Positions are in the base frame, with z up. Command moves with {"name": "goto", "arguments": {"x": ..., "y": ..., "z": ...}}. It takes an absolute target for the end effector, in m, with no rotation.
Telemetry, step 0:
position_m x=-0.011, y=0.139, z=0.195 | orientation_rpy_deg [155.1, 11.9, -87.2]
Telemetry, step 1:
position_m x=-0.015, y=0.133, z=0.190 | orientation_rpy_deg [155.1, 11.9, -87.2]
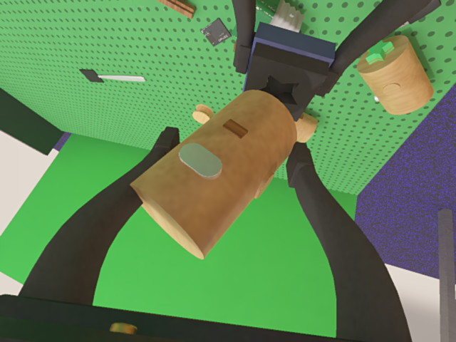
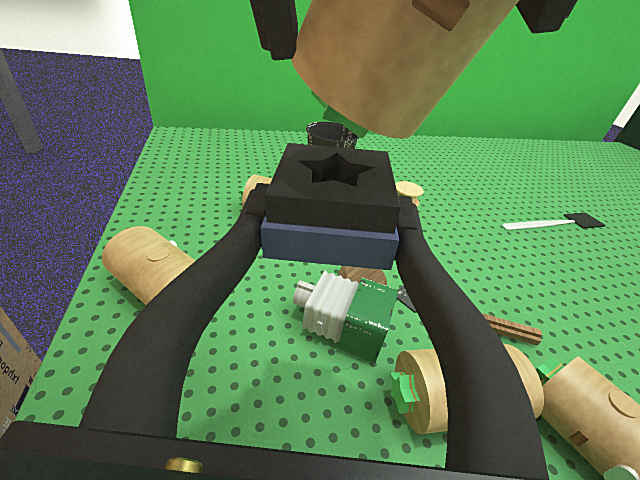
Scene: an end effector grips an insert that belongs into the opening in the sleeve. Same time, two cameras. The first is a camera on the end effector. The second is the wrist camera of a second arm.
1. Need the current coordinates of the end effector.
x=-0.015, y=0.133, z=0.190
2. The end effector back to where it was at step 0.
{"name": "goto", "arguments": {"x": -0.011, "y": 0.139, "z": 0.195}}
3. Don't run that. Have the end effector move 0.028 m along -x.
{"name": "goto", "arguments": {"x": -0.043, "y": 0.133, "z": 0.190}}
